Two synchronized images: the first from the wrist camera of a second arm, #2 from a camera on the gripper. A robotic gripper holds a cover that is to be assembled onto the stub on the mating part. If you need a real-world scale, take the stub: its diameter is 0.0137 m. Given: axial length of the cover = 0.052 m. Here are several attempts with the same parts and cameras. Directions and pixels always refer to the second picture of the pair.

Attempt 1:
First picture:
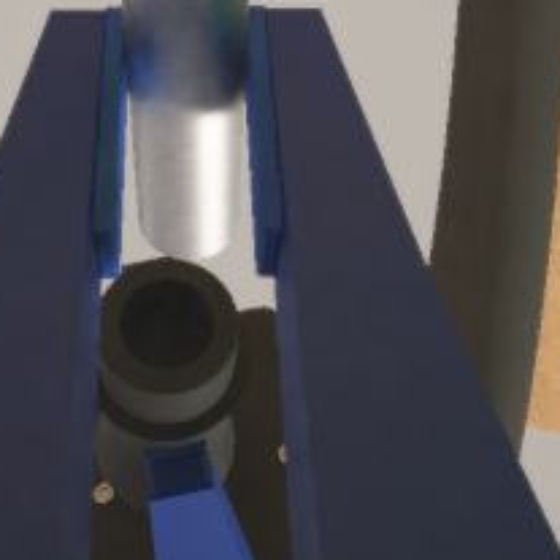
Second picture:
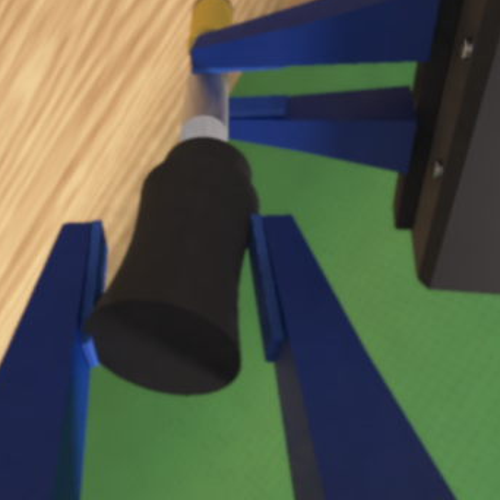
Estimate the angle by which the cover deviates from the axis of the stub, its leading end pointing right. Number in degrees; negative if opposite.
6.9
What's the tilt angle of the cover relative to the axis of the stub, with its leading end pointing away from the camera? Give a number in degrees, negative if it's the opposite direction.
0.9

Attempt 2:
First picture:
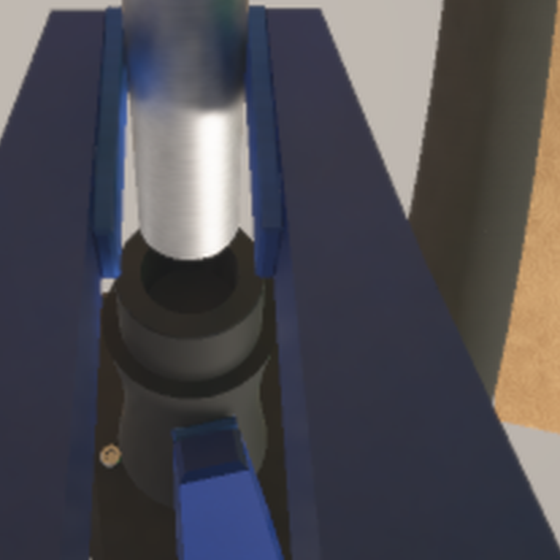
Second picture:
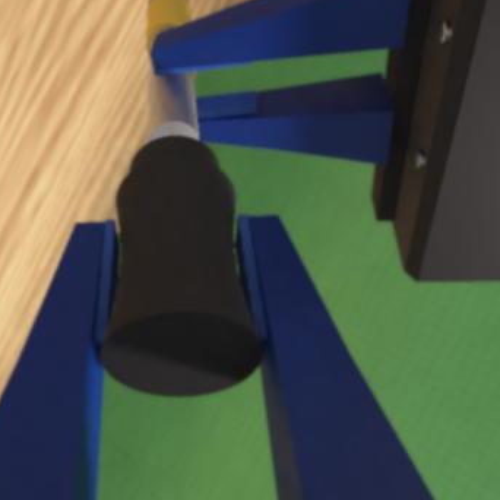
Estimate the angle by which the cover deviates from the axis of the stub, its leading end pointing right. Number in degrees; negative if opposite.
0.0
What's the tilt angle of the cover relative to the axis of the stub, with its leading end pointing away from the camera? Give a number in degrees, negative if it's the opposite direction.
0.0

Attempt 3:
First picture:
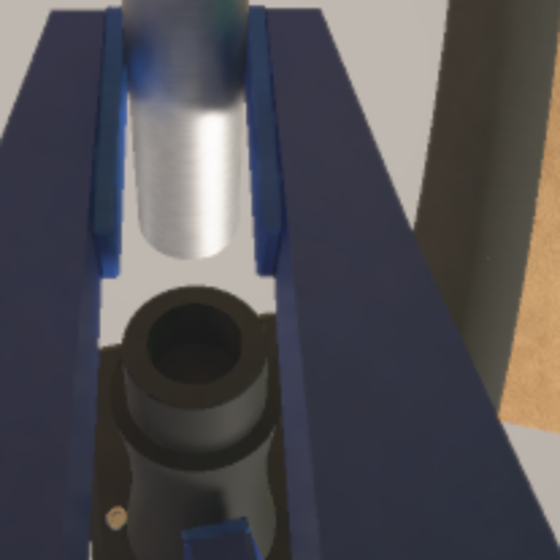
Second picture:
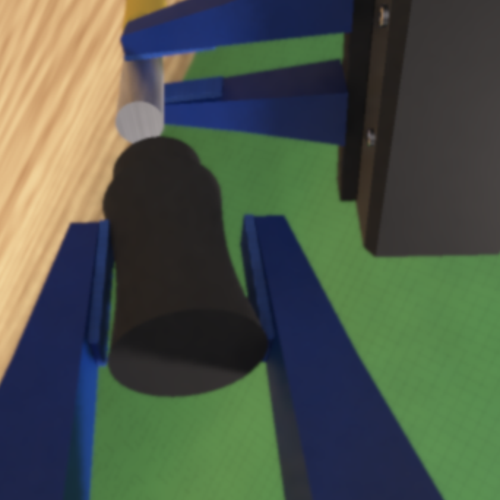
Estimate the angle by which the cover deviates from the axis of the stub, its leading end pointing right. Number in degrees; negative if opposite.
-6.1
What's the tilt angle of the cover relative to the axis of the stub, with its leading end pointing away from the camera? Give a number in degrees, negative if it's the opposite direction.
0.7

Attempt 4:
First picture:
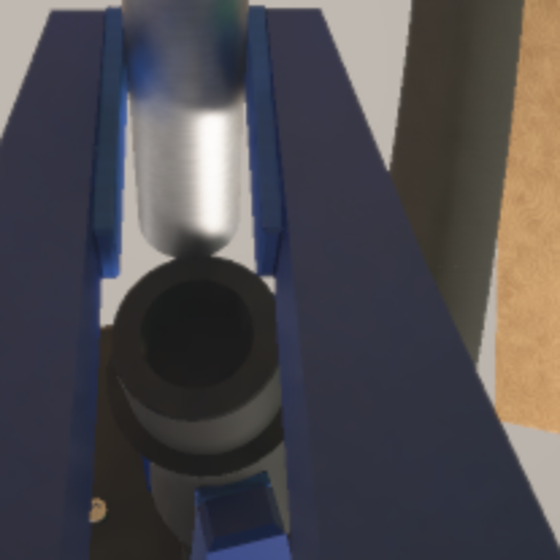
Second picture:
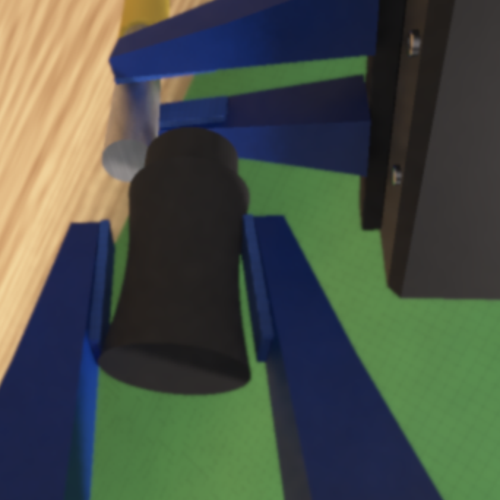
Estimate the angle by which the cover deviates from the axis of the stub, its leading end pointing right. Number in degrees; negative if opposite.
3.6
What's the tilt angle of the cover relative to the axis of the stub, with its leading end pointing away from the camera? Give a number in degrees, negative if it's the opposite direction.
-7.5

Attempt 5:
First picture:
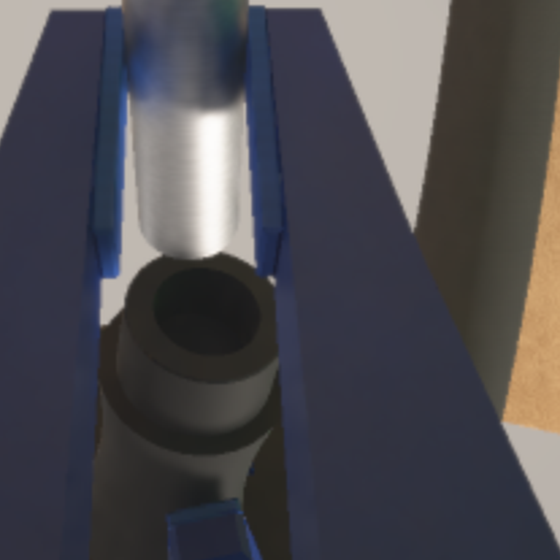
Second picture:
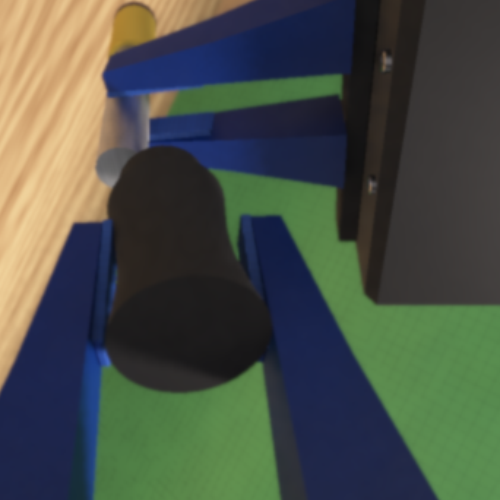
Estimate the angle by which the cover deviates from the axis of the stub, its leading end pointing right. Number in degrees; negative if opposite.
-4.1
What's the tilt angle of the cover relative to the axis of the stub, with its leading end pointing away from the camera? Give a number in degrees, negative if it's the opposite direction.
10.1
